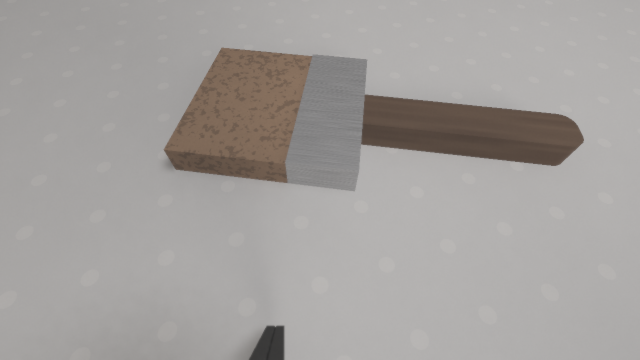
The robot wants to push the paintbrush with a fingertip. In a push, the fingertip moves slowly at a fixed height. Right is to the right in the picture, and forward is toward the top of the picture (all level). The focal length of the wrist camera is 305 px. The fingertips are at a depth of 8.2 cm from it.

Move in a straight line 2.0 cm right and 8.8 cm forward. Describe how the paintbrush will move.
It slides along with almost no turn.
